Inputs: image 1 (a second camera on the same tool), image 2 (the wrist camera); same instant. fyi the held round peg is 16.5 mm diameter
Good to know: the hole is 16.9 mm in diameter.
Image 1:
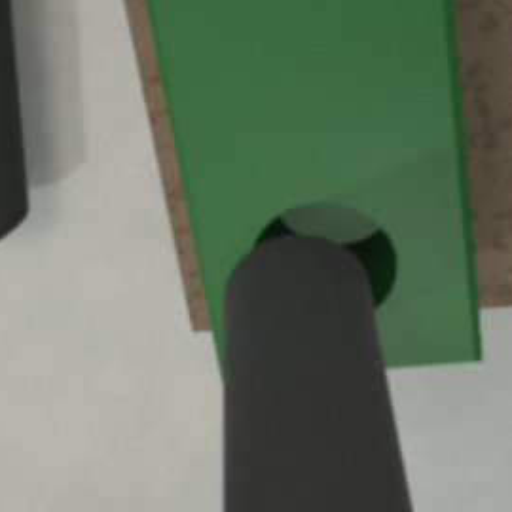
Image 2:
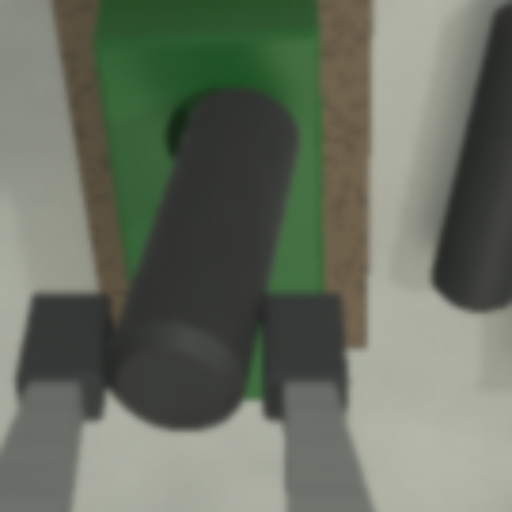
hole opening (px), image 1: [324, 265]
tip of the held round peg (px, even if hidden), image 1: [295, 286]
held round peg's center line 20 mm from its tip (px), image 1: [307, 401]
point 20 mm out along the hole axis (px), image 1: [309, 380]
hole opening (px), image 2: [222, 139]
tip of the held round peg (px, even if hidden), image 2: [245, 131]
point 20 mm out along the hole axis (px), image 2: [220, 218]
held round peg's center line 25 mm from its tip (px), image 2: [216, 231]
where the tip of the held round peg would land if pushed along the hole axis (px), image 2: [245, 127]
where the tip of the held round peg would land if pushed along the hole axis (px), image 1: [296, 281]
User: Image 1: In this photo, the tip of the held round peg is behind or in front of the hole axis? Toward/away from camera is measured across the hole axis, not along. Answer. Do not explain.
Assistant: behind
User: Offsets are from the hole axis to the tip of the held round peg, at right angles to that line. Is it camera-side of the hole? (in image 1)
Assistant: No.
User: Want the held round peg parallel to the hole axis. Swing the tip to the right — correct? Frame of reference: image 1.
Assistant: yes
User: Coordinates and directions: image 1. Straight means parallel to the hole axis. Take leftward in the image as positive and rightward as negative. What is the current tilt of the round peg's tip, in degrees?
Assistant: 9°
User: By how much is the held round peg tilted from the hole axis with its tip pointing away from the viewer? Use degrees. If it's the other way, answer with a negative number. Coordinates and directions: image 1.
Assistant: +2
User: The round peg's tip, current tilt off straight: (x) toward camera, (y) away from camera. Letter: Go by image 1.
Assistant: y
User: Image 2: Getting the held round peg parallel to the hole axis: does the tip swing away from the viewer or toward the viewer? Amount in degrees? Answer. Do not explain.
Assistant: 0°
